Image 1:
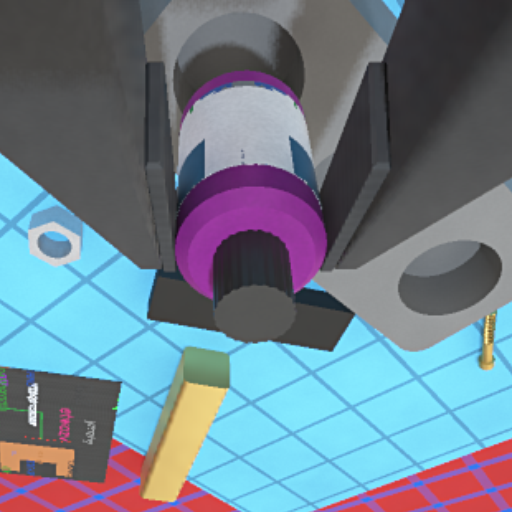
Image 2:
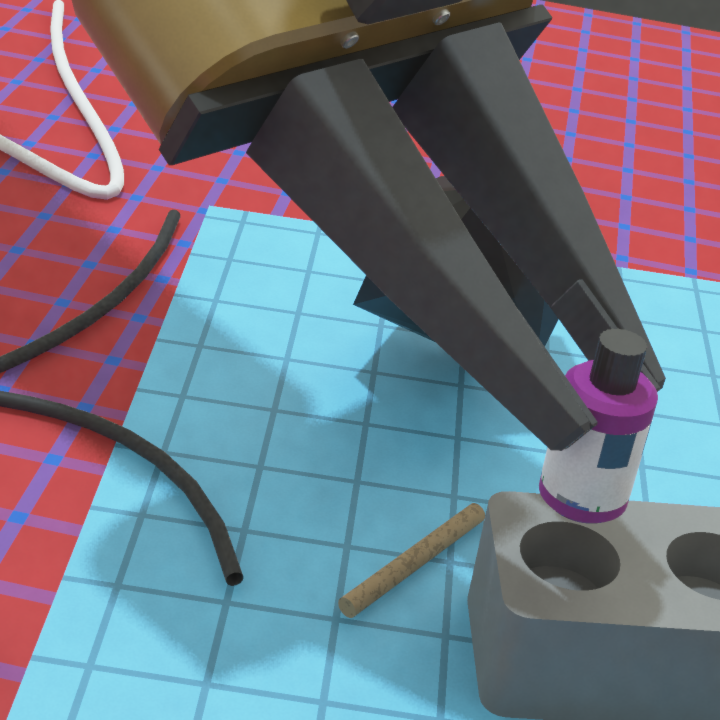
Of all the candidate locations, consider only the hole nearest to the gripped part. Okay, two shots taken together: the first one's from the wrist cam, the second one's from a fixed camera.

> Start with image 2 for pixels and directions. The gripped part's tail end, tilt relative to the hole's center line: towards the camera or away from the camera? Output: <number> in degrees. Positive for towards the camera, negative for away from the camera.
0
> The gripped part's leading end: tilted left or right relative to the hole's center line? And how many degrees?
0°
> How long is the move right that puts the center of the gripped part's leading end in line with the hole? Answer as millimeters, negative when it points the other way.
0.8
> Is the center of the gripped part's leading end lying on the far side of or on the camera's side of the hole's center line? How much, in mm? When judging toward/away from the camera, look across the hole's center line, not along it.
0.5 mm to the far side
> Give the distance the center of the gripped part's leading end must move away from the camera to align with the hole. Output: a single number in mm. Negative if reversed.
-0.5
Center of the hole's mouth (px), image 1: (238, 82)
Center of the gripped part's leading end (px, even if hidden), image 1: (242, 128)
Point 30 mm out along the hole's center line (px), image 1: (243, 164)
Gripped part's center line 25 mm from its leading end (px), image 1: (247, 208)
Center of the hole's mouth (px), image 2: (569, 555)
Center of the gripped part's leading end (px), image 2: (581, 499)
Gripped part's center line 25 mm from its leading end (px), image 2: (601, 423)
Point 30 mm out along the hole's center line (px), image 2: (592, 469)
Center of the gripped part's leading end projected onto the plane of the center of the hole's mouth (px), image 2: (567, 553)
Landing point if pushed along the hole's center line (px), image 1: (238, 78)
